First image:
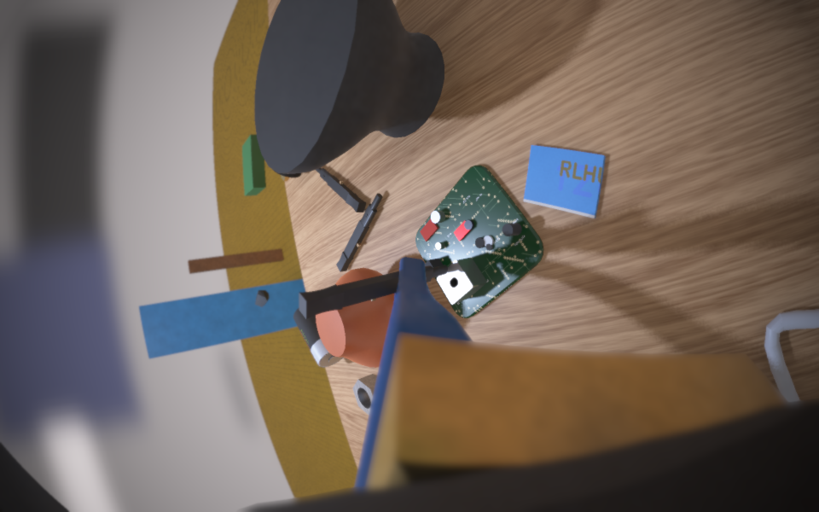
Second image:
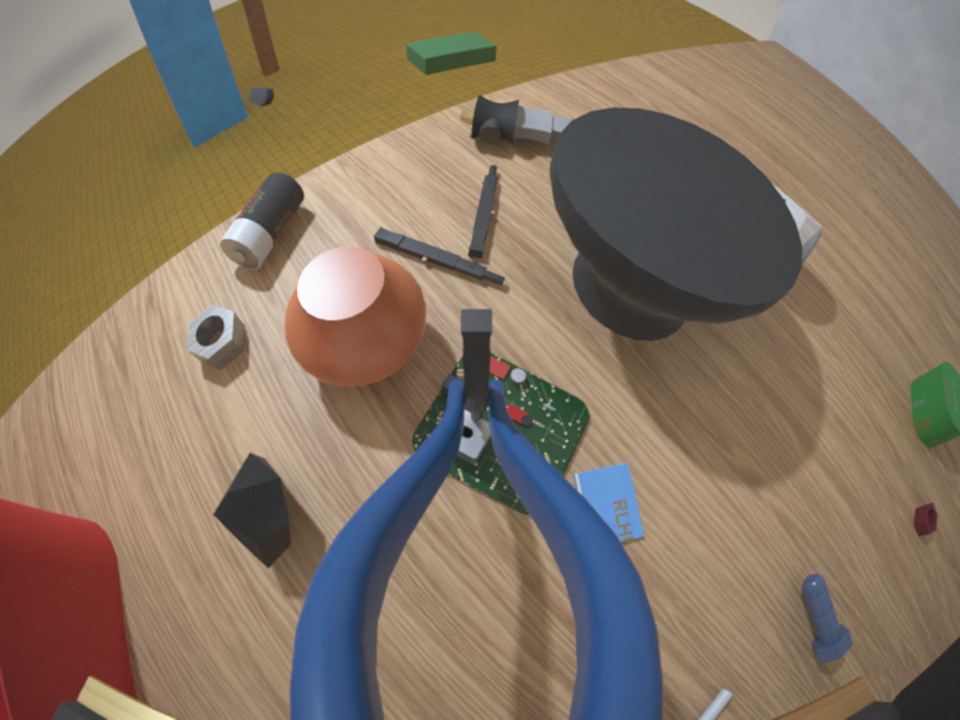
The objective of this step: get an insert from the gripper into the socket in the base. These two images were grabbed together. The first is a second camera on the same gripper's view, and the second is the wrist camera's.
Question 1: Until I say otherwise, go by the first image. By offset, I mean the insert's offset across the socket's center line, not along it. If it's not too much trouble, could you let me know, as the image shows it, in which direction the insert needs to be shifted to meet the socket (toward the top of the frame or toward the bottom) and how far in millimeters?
Toward the bottom of the frame, 6.8 mm

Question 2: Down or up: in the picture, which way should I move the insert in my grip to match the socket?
down

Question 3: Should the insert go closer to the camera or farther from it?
Closer

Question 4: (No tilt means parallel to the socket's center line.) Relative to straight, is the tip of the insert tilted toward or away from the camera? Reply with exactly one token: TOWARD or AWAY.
TOWARD

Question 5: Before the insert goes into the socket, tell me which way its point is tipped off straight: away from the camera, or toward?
Toward

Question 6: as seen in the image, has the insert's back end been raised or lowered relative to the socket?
it's been lowered.

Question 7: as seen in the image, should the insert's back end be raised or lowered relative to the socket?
it should be raised.

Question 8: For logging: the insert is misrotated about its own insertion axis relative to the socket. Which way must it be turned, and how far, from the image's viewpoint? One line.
clockwise 29 degrees
